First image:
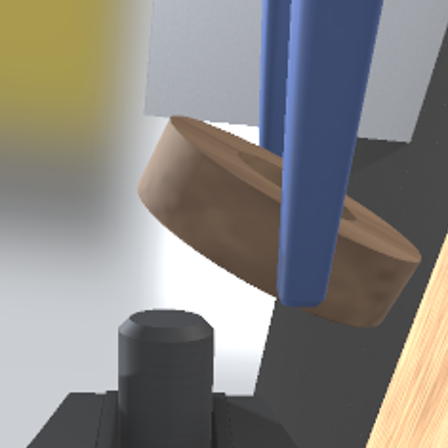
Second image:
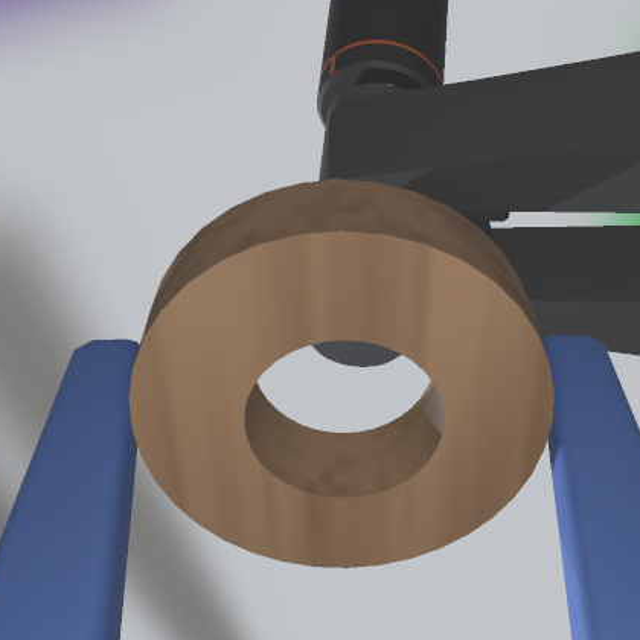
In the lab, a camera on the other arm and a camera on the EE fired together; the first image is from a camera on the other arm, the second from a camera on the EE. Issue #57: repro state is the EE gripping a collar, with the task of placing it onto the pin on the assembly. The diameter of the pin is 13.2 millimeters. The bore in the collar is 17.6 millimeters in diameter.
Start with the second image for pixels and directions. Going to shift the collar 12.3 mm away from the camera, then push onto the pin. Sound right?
No. Swing the collar's rear end 4° left and 26° away from the camera, pivoting on its leading end. Then make that move, and push it straight on.
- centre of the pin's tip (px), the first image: [166, 318]
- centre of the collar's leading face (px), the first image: [260, 251]
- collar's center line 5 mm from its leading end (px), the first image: [279, 218]
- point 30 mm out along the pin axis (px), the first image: [170, 85]
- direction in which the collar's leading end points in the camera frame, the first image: [-0.46, 0.81, 0.37]
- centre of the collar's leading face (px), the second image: [343, 361]
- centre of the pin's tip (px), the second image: [357, 344]
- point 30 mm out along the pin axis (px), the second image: [332, 604]
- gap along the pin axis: 9.4 mm
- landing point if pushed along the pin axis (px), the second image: [352, 281]
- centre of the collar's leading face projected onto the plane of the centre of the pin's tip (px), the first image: [257, 319]
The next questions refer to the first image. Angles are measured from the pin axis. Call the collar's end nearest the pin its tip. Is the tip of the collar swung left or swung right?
It's swung left.
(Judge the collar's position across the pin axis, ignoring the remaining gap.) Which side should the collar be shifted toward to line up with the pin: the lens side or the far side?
the lens side
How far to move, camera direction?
0.8 mm toward the camera.
